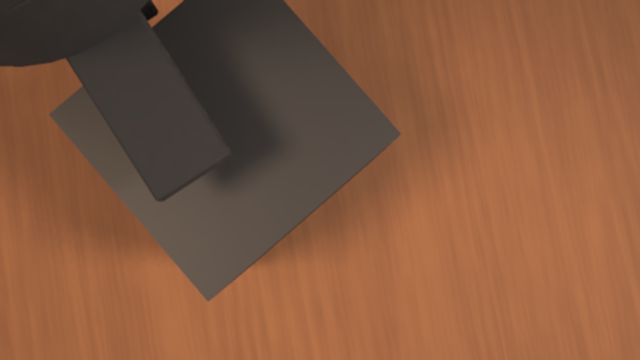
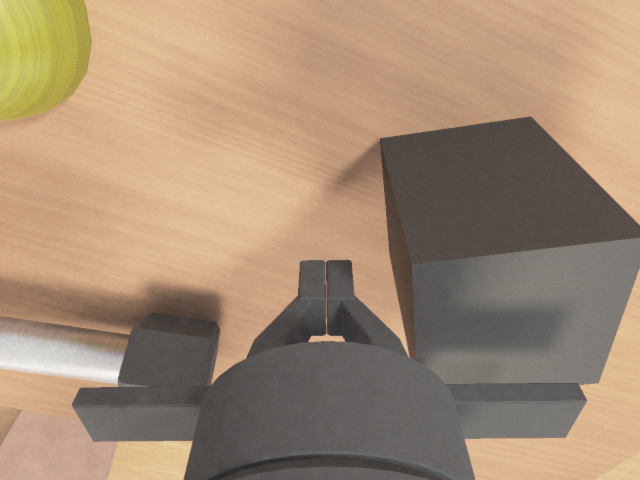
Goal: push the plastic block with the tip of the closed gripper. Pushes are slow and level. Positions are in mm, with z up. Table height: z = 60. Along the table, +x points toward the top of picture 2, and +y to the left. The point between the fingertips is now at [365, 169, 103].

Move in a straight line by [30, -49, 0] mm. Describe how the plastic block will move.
It slides, and turns clockwise by about 30° (seen from above).

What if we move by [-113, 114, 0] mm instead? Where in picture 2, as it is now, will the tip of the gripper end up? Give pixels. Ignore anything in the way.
[103, 443]

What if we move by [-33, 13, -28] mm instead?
[297, 291]
